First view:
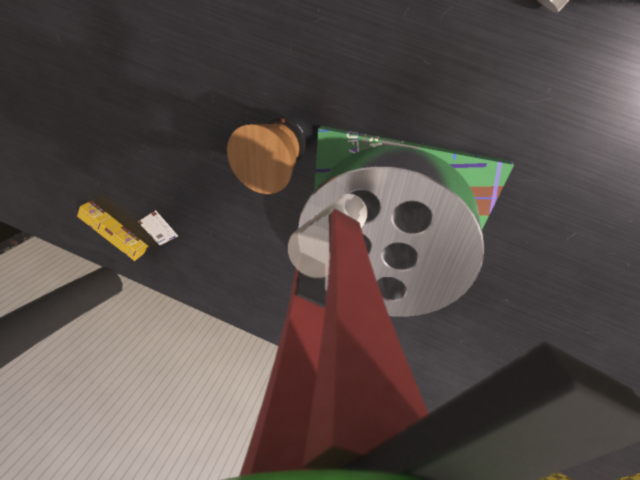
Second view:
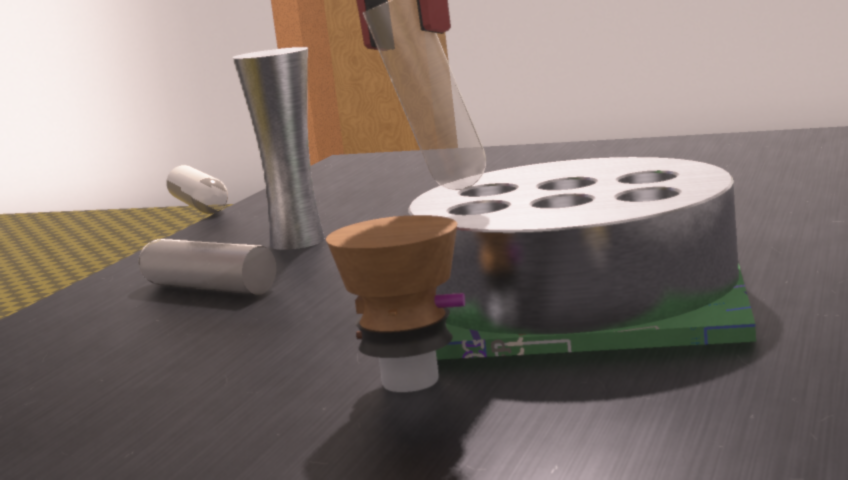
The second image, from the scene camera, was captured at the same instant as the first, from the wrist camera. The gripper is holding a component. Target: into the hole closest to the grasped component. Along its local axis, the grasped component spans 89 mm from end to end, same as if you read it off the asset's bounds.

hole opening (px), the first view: (361, 207)
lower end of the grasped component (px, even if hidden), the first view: (351, 208)
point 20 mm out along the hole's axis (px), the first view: (356, 220)
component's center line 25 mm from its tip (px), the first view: (344, 217)
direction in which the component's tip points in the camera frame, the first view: [0.29, -0.33, 0.90]
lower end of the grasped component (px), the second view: (467, 187)
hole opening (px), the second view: (478, 207)
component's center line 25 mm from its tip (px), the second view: (446, 136)
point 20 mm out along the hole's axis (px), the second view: (473, 164)
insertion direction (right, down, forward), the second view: [0.12, 0.97, 0.23]
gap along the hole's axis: 10.9 mm
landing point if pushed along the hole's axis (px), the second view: (470, 210)
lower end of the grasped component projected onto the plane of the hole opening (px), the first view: (355, 201)

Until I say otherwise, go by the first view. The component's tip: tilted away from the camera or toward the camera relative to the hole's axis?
away

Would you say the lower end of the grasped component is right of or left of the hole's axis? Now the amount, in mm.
6.3 mm left

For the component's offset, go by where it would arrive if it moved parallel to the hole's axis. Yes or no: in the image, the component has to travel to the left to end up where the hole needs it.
No

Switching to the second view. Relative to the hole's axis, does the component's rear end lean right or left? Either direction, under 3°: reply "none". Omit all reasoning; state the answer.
left

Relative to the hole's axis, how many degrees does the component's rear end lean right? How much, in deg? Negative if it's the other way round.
-16
